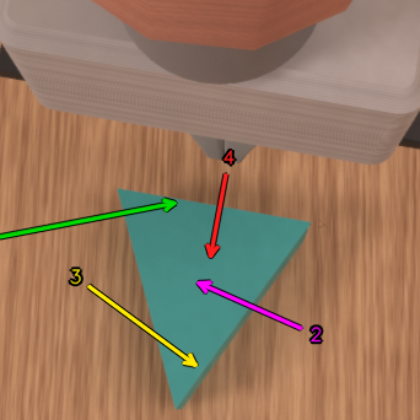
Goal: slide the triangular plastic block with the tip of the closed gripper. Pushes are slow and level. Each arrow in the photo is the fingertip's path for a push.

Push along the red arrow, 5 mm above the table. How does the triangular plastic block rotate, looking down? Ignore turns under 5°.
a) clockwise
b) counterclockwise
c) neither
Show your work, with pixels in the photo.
The push goes from [225, 174] to [210, 255].
In the photo, it goes mostly down.
The center of mass is at [203, 279]. Projected to the push's height, it's at [204, 284].
The push's line passes through the center of mass.
Pushing down, through the center of mass, slides it with almost no turn.
Answer: c
